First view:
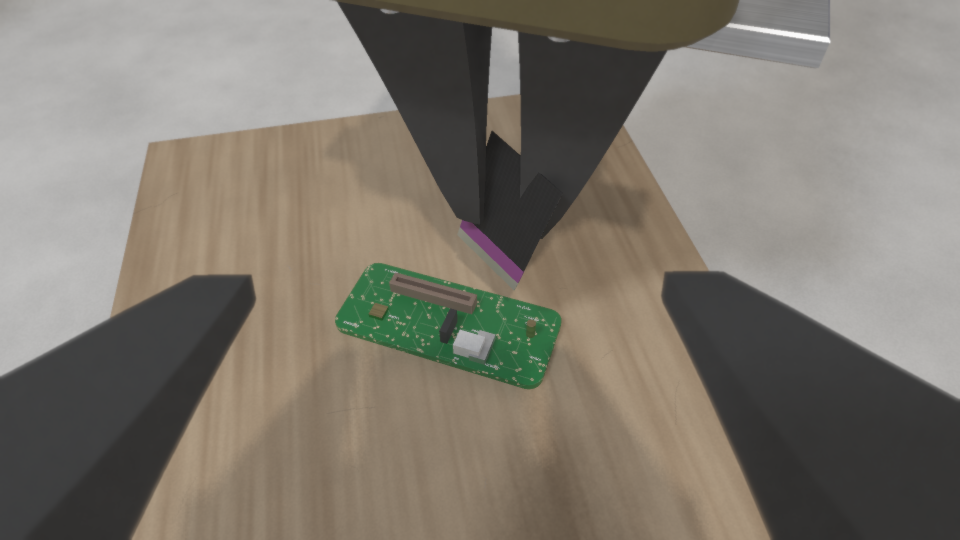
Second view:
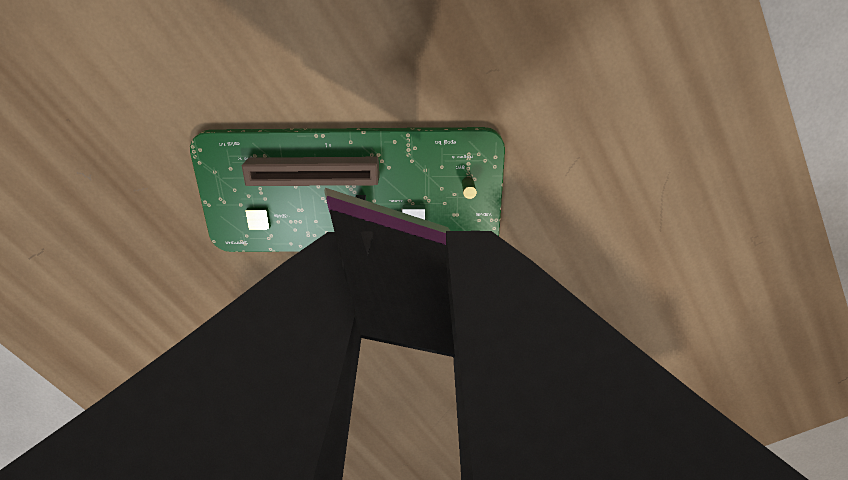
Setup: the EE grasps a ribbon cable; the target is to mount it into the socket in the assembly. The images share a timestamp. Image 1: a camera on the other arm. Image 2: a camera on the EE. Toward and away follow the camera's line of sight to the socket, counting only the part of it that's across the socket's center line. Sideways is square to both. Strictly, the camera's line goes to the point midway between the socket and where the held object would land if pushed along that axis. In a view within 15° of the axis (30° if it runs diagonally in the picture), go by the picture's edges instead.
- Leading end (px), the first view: [485, 261]
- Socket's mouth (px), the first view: [432, 288]
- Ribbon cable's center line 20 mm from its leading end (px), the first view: [502, 221]
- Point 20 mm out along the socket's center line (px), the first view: [428, 249]
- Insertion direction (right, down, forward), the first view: [0.02, 0.65, 0.76]
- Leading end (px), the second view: [389, 209]
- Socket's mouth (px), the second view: [310, 175]
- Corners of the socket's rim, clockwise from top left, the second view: [249, 172], [369, 171], [370, 178], [251, 179]
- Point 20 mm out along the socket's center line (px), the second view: [290, 212]
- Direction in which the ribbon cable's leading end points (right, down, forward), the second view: [-0.25, -0.44, 0.86]
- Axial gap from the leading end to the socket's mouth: 20.4 mm
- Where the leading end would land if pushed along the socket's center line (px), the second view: [394, 172]
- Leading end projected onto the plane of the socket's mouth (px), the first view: [485, 301]
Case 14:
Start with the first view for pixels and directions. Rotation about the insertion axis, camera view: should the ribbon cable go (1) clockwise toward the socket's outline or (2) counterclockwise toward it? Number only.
2
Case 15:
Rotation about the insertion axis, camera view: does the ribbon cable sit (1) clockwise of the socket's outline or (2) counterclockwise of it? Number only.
1
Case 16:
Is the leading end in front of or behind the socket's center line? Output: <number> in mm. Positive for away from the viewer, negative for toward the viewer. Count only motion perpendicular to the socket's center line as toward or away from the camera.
-7.3
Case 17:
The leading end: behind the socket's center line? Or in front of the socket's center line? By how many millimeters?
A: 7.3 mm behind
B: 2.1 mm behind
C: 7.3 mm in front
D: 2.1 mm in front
C
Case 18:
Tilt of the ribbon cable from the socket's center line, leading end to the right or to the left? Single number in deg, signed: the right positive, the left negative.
-14
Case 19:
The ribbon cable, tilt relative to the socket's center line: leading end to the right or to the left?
Left
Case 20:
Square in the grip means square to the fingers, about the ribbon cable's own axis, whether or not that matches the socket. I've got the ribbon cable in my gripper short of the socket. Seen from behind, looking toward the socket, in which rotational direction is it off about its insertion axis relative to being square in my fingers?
Clockwise
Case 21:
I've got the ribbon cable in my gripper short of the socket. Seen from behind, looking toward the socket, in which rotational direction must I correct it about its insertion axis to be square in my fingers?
Counter-clockwise
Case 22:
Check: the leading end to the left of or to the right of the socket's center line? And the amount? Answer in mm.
18.1 mm right
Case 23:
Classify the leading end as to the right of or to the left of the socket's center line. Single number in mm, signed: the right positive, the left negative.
18.1
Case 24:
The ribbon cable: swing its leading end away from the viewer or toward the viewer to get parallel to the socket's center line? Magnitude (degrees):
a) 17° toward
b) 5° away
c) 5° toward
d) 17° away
c
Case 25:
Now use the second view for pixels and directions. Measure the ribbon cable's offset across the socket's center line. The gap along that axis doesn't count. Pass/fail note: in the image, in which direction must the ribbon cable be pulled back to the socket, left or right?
Left
